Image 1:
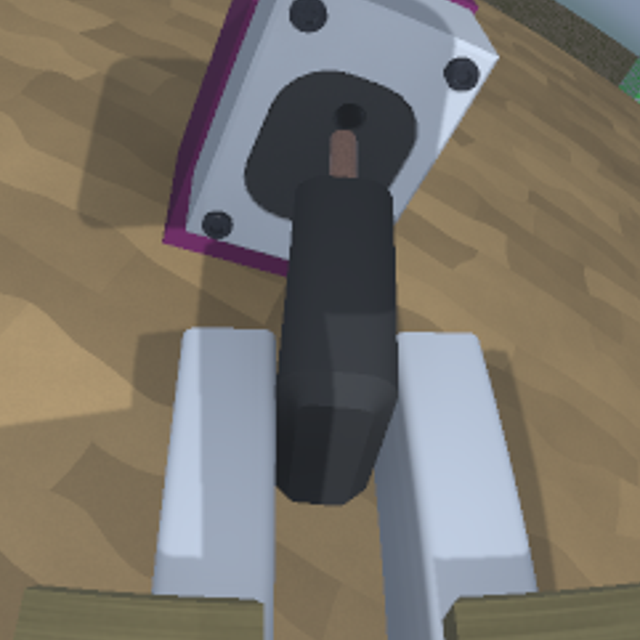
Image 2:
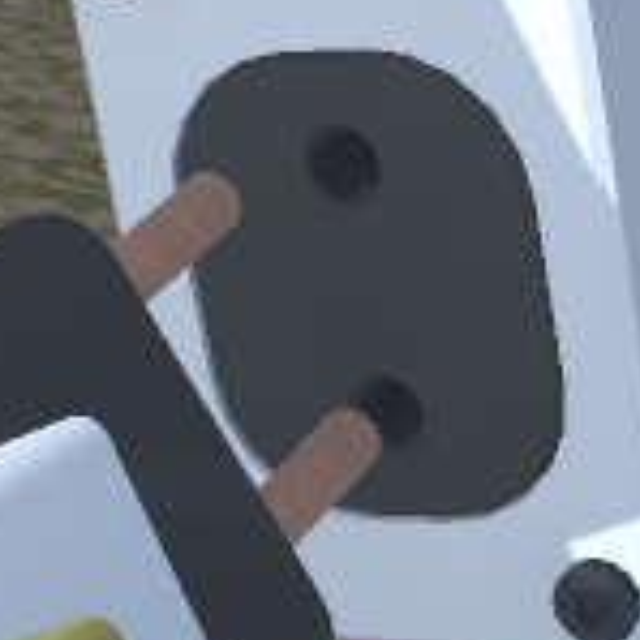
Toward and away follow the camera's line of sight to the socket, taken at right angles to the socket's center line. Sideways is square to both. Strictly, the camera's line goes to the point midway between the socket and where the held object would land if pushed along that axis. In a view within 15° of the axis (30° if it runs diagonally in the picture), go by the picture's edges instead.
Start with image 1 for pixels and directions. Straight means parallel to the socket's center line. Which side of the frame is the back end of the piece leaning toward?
Left
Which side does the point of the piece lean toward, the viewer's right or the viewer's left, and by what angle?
The viewer's right, 6°
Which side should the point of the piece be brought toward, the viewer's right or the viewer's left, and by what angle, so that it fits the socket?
The viewer's left, 6°
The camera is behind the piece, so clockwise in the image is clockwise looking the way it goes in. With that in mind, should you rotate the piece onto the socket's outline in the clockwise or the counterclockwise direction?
Rotate it in the clockwise direction.
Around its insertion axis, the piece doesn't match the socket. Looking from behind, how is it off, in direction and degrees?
Counter-clockwise by 20°
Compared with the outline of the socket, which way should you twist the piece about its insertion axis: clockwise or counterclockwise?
Twist it clockwise.
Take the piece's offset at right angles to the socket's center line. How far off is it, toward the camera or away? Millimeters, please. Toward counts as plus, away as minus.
+2.2 mm
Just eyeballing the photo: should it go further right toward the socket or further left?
It should go further left.
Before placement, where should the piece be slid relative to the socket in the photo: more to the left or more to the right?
It should be slid more to the left.
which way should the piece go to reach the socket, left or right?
left
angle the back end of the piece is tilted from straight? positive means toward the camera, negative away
-4°
